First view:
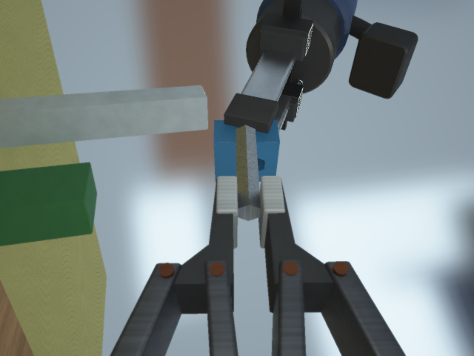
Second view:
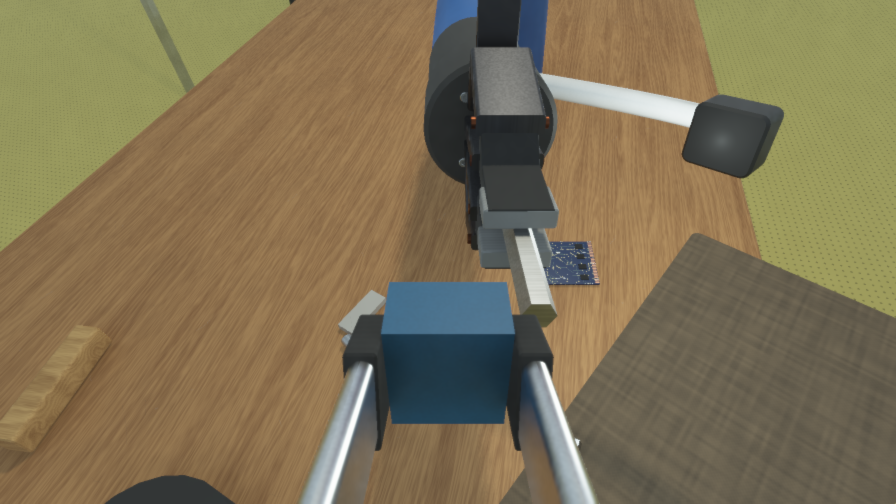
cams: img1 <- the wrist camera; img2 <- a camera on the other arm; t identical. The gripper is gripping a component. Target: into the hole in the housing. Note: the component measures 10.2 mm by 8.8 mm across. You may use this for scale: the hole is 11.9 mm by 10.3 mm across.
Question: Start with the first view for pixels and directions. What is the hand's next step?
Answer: Move the component 3 mm right and 27 mm away from the camera. Then guide it straight in.
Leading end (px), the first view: (245, 133)
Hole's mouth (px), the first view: (254, 165)
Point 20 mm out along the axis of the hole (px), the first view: (256, 194)
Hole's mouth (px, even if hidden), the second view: (441, 317)
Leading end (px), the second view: (539, 315)
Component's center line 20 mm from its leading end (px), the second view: (527, 270)
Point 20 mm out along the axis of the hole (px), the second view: (442, 268)
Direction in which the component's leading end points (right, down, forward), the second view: [0.02, 0.59, -0.81]
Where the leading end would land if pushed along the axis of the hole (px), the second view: (542, 332)
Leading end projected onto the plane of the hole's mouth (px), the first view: (244, 124)
